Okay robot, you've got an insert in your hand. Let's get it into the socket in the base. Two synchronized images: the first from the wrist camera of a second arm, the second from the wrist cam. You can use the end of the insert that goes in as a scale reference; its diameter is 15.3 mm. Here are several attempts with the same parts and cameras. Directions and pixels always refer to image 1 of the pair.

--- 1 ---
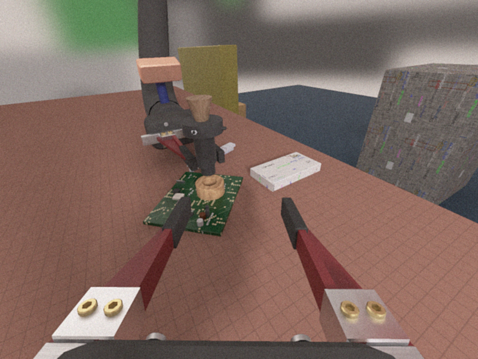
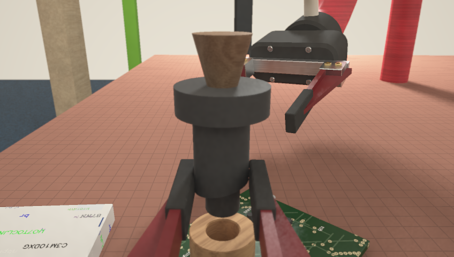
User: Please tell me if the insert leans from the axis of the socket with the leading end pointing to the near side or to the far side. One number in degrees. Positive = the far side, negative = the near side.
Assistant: 0
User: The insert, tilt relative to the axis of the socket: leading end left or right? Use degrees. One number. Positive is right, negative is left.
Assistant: 0
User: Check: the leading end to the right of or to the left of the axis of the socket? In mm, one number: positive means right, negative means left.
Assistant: 0.0
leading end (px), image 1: (208, 172)
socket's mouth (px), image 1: (209, 181)
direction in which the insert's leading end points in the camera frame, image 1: [0.03, 0.85, 0.53]

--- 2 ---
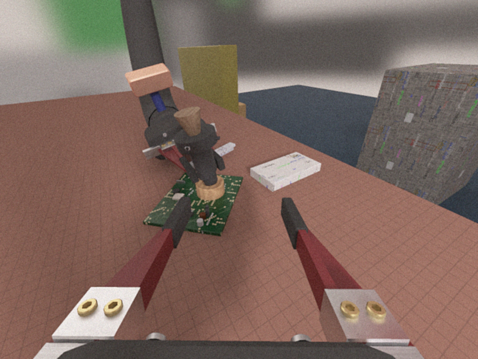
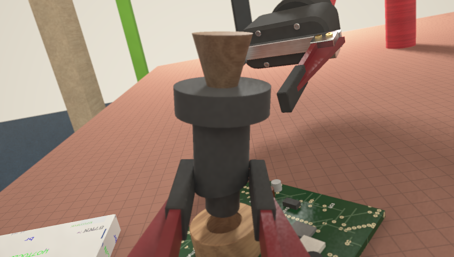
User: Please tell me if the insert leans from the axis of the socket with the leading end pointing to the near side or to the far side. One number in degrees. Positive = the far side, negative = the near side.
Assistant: 3
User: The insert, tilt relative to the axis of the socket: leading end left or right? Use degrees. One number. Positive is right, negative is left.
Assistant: 10
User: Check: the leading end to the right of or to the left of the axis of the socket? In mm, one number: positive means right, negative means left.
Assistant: 1.5
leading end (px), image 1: (211, 181)
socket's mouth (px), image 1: (209, 181)
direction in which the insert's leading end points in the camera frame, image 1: [0.19, 0.78, 0.59]

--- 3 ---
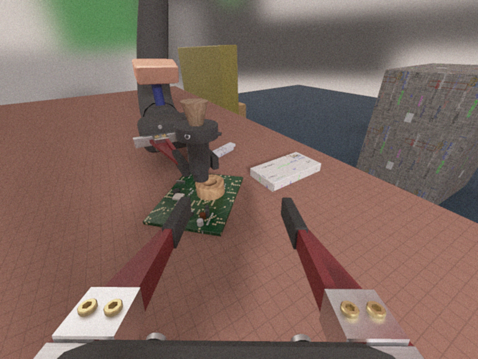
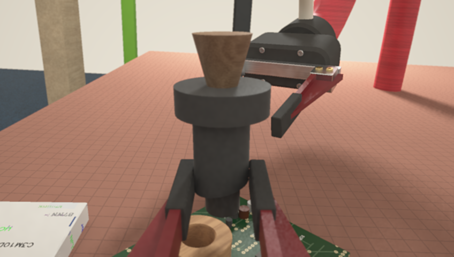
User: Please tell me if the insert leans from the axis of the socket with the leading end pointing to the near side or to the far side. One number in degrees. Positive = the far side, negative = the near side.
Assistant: -1
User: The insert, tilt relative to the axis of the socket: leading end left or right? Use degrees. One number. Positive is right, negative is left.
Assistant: -3
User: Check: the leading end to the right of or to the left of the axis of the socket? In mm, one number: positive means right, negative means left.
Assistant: -8.1
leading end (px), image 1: (201, 178)
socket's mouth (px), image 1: (209, 181)
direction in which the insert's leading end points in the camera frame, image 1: [-0.01, 0.86, 0.51]

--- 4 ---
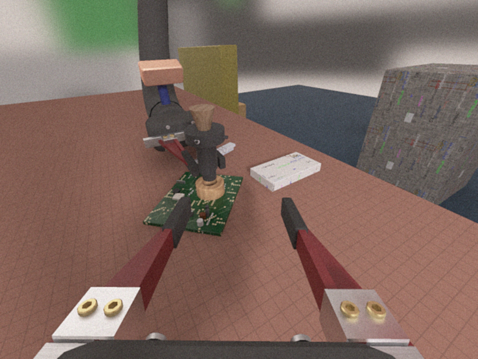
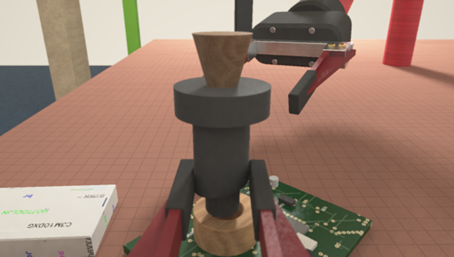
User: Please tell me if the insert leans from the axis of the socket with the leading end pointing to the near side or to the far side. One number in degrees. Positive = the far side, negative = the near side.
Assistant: 2
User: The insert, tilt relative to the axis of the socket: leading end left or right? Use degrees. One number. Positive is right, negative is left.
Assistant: -1
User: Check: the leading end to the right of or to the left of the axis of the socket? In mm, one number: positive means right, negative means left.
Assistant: 0.5
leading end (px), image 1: (209, 177)
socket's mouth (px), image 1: (209, 181)
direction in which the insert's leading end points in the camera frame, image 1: [0.01, 0.83, 0.56]

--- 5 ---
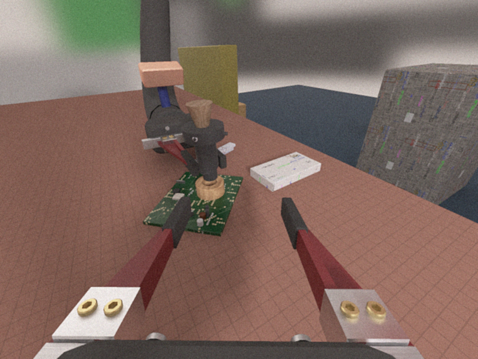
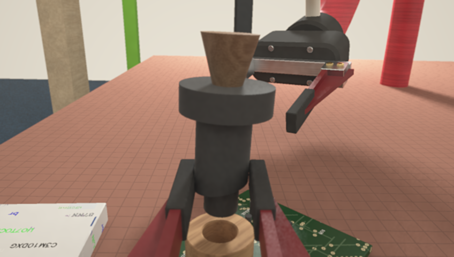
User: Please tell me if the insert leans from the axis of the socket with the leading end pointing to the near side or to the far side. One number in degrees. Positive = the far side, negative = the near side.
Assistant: 2
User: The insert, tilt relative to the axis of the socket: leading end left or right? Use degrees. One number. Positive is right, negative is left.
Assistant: 1
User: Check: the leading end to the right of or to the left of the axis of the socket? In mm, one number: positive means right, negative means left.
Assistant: 1.5
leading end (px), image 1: (210, 177)
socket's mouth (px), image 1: (209, 181)
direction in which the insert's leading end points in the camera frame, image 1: [0.05, 0.83, 0.56]

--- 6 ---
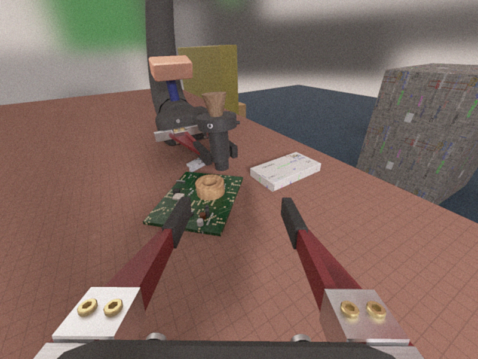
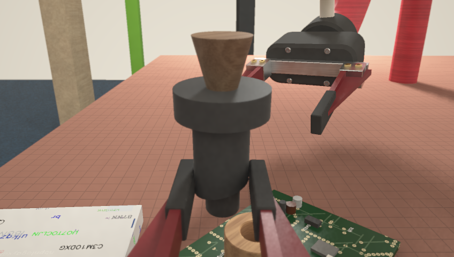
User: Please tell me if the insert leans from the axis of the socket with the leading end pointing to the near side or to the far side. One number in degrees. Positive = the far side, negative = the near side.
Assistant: -3
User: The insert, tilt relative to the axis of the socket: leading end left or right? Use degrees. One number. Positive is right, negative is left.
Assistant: 1
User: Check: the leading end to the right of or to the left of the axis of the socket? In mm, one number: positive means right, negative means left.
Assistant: 14.9
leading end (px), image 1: (222, 168)
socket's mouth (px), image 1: (209, 181)
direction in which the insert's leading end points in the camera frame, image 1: [0.06, 0.87, 0.48]
